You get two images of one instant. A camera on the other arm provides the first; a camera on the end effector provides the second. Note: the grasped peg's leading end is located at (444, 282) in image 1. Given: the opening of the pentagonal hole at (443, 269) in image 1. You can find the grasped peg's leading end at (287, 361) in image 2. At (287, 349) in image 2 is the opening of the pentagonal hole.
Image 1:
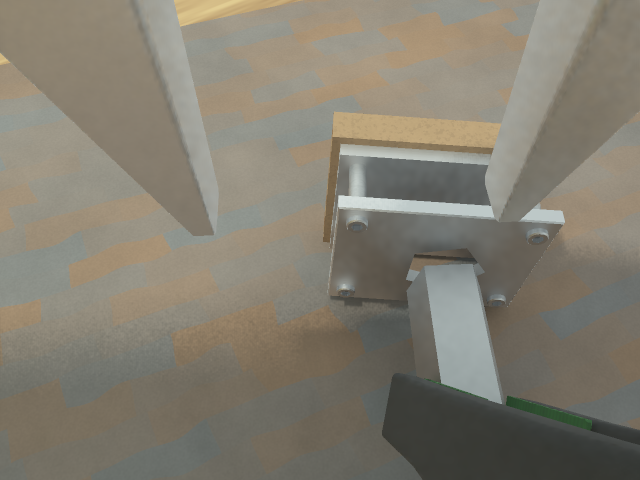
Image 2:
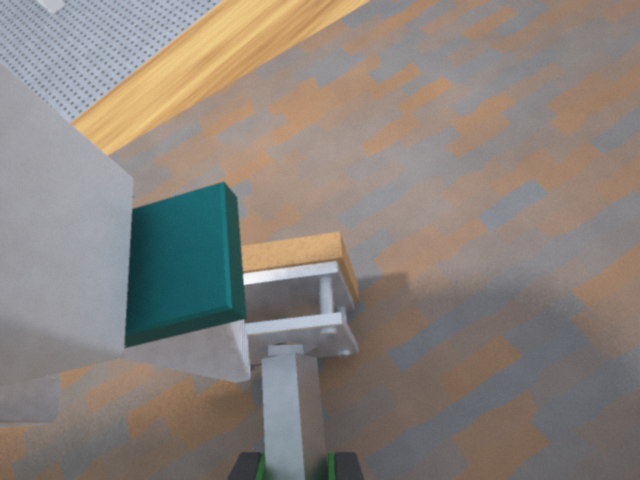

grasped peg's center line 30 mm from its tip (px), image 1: (460, 379)
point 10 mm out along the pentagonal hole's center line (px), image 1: (446, 298)
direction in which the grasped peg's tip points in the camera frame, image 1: [-0.01, -0.79, 0.61]
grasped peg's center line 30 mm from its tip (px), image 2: (293, 445)
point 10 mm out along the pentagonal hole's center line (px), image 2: (287, 375)
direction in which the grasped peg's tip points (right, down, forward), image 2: [-0.10, -0.86, 0.50]
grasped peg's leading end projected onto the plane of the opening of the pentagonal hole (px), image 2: (287, 349)
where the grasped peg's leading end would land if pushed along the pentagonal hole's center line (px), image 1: (443, 269)

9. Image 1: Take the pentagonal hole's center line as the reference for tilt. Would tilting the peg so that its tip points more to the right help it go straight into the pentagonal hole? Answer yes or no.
yes

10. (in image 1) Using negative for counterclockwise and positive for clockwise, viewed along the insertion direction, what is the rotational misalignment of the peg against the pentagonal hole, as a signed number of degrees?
+11.5°

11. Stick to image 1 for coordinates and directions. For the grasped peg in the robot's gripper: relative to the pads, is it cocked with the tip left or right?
left

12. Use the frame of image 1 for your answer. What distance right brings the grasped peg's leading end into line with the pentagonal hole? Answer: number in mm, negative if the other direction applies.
+0.1

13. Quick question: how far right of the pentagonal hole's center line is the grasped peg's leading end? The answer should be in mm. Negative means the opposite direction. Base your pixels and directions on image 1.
-0.1

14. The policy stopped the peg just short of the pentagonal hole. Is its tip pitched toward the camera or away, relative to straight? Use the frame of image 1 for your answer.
Its tip is pitched away from the camera.

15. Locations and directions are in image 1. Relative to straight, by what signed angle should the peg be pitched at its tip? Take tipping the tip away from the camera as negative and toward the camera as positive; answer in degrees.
+1.8°
